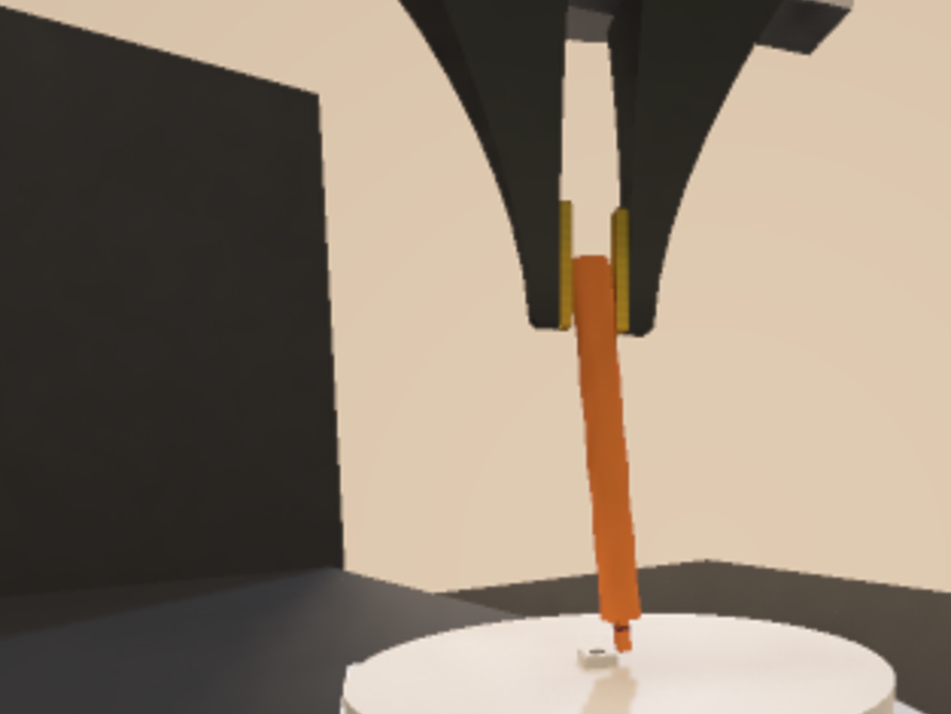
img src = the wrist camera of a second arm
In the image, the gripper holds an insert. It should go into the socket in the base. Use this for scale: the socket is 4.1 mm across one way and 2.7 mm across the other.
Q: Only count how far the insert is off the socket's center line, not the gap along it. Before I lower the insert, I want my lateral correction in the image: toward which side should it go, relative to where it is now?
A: The left.

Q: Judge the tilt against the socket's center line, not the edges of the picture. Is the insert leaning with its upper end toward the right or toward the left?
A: Its upper end is leaning toward the left.

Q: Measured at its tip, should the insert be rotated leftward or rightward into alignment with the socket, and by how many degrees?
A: Leftward, 4°
